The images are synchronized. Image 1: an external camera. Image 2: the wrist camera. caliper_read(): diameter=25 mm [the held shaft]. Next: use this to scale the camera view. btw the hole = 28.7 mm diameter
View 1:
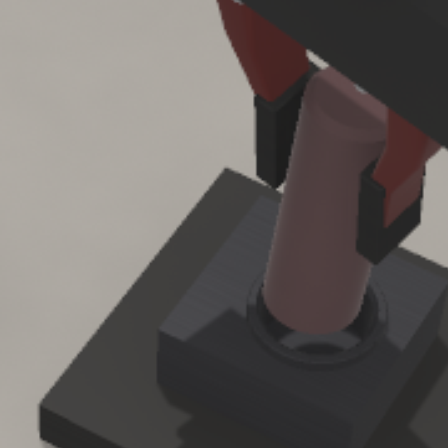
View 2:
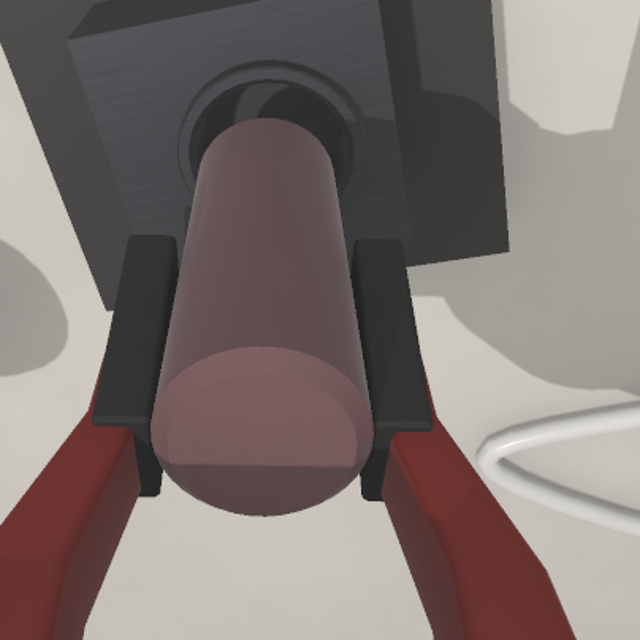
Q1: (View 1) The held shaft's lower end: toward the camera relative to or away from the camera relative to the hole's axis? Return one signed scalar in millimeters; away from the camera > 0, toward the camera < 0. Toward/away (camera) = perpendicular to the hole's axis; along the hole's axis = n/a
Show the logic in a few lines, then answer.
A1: View 1: leading end at [310, 300], hole at [317, 306]
View 2: leading end at [266, 177], hole at [271, 157]
Let g be the gap along the axis, d the offset away from view 1's camera, and s the offset to the right in view 1
s ≈ -1.8 mm
In view 1 it looks 1.4 mm out along the axis: 0.63 g + 0.78 d = 1.4
In view 2 it looks 3.8 mm out along the axis: 0.45 g - 0.69 d - 0.57 s = 3.8
Solving: g = 4.0 mm, d = -1.4 mm
So: -1.4

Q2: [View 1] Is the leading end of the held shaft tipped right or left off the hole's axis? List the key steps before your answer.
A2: Leading end at [310, 300]
50 mm back along its center line: [344, 164]
If it were straight, that would be at [329, 165]
The difference has a component of 14.6 px right
At about 4.33 px/mm, that's 14.6 / 4.33 = 3.4 mm
Its back end leans asin(3.4 / 50) = 4° that way, so its leading end points left
So: left

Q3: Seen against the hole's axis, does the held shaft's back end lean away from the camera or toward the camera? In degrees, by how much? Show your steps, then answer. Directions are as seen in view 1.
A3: Leading end at [310, 300]
50 mm back along its center line: [344, 164]
If it were straight, that would be at [329, 165]
The difference has a component of 3.9 px away from the camera
At about 3.18 px/mm, that's 3.9 / 3.18 = 1.2 mm
Its back end leans asin(1.2 / 50) = 1° that way, so its leading end points toward the camera
So: away, 1°
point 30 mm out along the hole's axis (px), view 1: [328, 229]
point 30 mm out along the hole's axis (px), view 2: [262, 241]
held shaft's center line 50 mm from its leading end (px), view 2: [263, 332]
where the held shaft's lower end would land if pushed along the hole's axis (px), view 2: [267, 167]
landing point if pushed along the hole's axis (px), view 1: [309, 310]

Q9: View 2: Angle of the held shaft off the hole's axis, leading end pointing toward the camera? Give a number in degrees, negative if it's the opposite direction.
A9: -4

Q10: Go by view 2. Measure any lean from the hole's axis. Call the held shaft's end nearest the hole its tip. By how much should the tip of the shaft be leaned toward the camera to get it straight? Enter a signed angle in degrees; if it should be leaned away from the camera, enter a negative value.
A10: 4°

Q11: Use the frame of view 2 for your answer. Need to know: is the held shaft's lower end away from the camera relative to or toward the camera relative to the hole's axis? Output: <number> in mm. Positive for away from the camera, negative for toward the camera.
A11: 2.2

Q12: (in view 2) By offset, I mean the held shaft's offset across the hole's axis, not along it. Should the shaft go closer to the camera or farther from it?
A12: Closer
